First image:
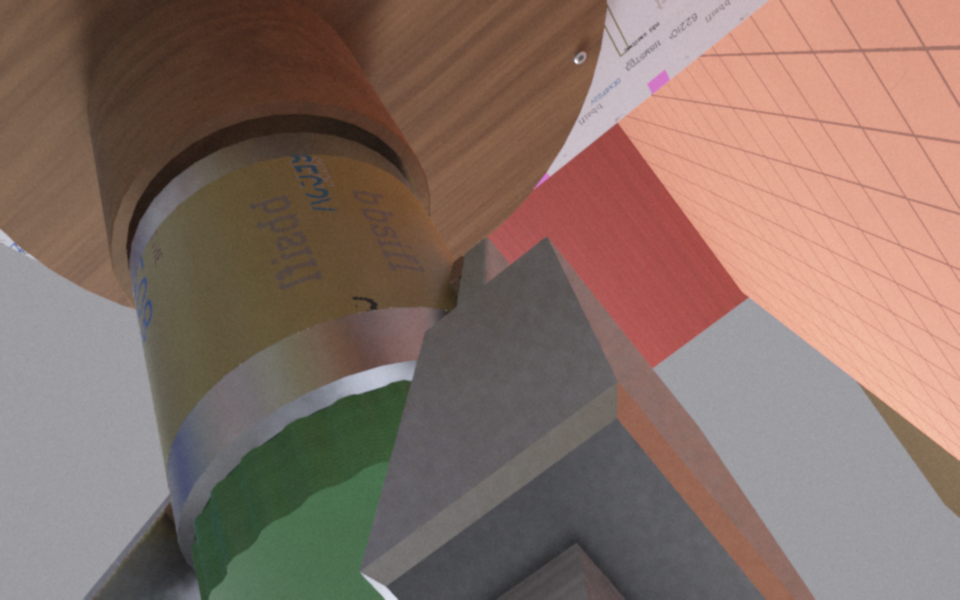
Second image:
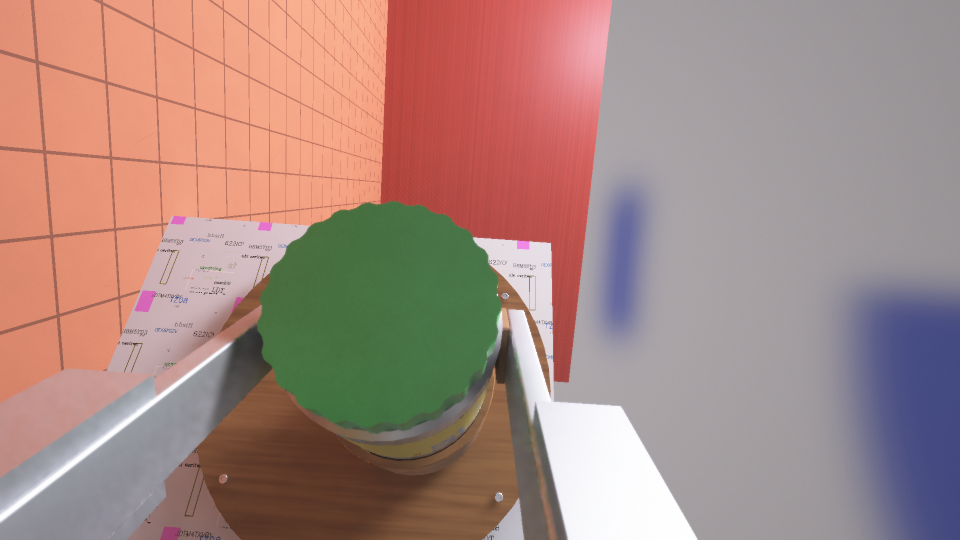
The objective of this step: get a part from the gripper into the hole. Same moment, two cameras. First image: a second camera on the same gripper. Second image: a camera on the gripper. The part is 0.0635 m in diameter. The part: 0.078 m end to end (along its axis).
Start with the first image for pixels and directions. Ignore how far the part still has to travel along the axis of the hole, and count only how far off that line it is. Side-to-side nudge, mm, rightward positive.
0.8 mm
